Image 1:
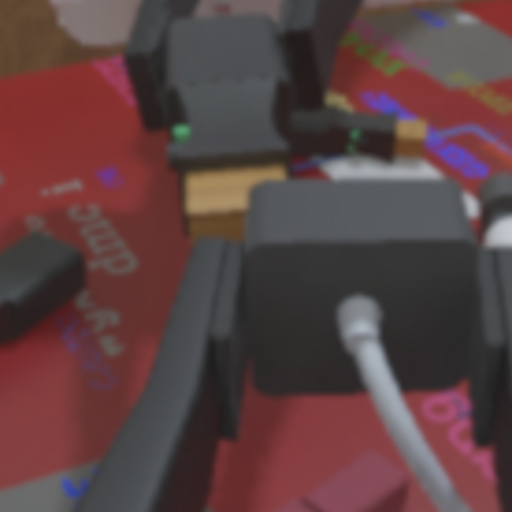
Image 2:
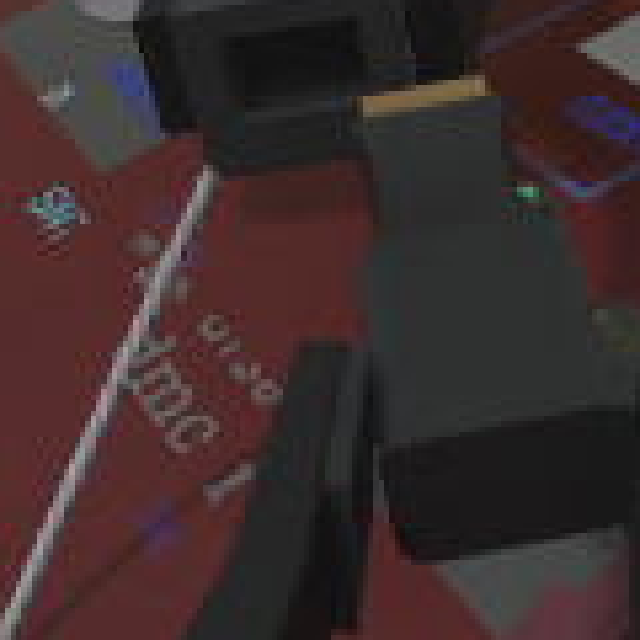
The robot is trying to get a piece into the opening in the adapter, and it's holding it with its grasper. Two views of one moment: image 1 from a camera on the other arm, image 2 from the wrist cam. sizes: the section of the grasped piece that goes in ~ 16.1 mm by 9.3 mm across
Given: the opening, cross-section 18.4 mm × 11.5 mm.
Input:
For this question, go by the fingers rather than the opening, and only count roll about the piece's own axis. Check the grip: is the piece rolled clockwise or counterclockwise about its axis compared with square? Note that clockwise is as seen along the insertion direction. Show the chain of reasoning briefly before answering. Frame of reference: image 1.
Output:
Across its tip, its midline runs from (193, 236) to (288, 228)
Square in the fingers, that would run from (194, 242) to (287, 222)
So it's rolled about 9° counterclockwise
=> Counterclockwise
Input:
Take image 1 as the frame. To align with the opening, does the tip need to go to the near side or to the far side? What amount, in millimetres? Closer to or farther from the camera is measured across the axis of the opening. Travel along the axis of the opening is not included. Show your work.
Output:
Image 1: tip at (240, 232), opening at (351, 244)
Image 2: tip at (426, 115), opening at (296, 70)
Let g be the gap along the axis, d the offset away from image 1's camera, and s the offset to the right in image 1
s ≈ -17.1 mm
In image 1 it looks 3.5 mm out along the axis: 0.6 g - 0.8 d - 0.07 s = 3.5
In image 2 it looks 3.6 mm out along the axis: 0.45 g + 0.84 d + 0.29 s = 3.6
Solving: g = 10.2 mm, d = 4.7 mm
=> 4.7 mm to the near side
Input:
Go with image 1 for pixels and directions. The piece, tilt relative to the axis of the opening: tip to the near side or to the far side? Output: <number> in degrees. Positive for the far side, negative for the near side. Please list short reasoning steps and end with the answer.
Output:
Tip at (240, 232)
50 mm back along its center line: (226, 92)
If it were straight, that would be at (249, 84)
The difference has a component of 6.9 px to the far side
At about 4.44 px/mm, that's 6.9 / 4.44 = 1.6 mm
Its back end leans asin(1.6 / 50) = 2° that way, so its tip points to the near side
=> -2
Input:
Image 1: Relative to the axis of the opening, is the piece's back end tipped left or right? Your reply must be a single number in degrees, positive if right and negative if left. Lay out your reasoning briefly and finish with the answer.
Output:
Tip at (240, 232)
50 mm back along its center line: (226, 92)
If it were straight, that would be at (249, 84)
The difference has a component of 22.5 px left
At about 4.98 px/mm, that's 22.5 / 4.98 = 4.5 mm
Its back end leans asin(4.5 / 50) = 5° that way, so its tip points right
=> -5
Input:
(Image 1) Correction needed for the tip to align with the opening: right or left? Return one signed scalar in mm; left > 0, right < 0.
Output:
-17.1
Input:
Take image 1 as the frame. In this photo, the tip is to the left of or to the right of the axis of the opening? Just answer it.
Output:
Left
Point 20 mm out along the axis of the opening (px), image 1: (344, 172)
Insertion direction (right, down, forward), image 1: [0.08, 0.55, -0.83]
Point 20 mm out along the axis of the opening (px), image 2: (287, 142)
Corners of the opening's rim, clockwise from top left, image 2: (221, 45), (354, 21), (370, 96), (240, 118)
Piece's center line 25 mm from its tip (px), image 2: (450, 218)
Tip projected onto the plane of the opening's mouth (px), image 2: (425, 80)
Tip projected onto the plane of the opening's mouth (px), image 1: (238, 271)
